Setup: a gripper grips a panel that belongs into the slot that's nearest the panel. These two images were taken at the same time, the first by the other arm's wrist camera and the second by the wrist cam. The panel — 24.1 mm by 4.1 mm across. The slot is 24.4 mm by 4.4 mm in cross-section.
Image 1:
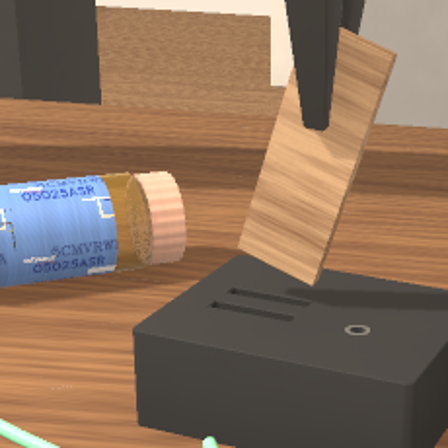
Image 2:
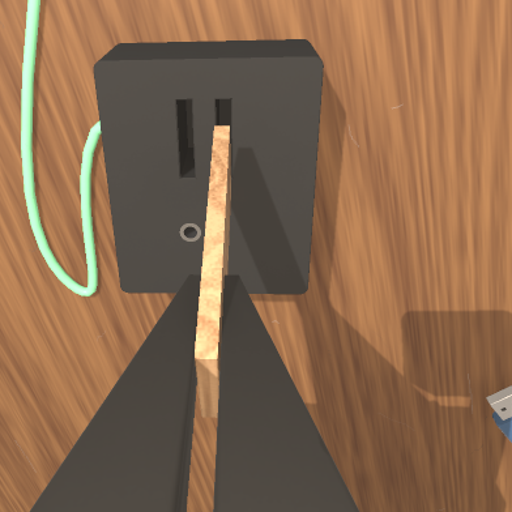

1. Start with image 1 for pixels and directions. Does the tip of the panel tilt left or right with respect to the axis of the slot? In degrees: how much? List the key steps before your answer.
Tip at x=277, y=264
50 mm back along its center line: x=330, y=103
If it were straight, that would be at x=278, y=86
The difference has a component of 52.1 px right
At about 3.84 px/mm, that's 52.1 / 3.84 = 13.6 mm
Its back end leans asin(13.6 / 50) = 16° that way, so its tip points left
Final answer: left, 16°
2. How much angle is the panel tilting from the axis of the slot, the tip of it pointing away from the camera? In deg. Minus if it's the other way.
9
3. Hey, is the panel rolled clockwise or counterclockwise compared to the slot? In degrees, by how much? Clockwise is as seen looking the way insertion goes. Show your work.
Across its tip, its midline runs from x=240, y=246 to x=315, y=283
Matched to the slot, that would run from x=240, y=246 to x=315, y=283
So it's rolled about 0°
Final answer: 0°
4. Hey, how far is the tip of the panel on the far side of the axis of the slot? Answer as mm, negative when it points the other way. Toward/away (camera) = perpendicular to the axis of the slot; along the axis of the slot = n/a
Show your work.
Image 1: tip at x=277, y=264, slot at x=269, y=296
Image 2: tip at x=223, y=160, slot at x=223, y=140
Let g be the gap along the axis, d the offset away from image 1's camera, and s the offset to the right in image 1
s ≈ 2.2 mm
In image 1 it looks 8.9 mm out along the axis: 0.93 g + 0.38 d = 8.9
In image 2 it looks 0.2 mm across the axis (right is positive): 0.87 d + 0.5 s = 0.2
Solving: g = 10.0 mm, d = -1.0 mm
Final answer: -1.0
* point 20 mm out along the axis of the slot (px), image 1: x=269, y=229
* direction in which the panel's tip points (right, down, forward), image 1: [-0.32, 0.80, 0.51]
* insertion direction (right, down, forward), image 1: [-0.04, 0.91, 0.42]
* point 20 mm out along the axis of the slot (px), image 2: x=222, y=165
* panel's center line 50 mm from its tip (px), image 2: x=214, y=308
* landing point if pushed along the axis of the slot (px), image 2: x=224, y=148
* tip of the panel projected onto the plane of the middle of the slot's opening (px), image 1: x=277, y=298
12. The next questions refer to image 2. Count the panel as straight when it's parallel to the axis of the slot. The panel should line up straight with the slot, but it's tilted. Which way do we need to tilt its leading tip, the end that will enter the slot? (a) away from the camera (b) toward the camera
a
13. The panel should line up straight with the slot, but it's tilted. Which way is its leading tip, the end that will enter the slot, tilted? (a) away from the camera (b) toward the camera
b
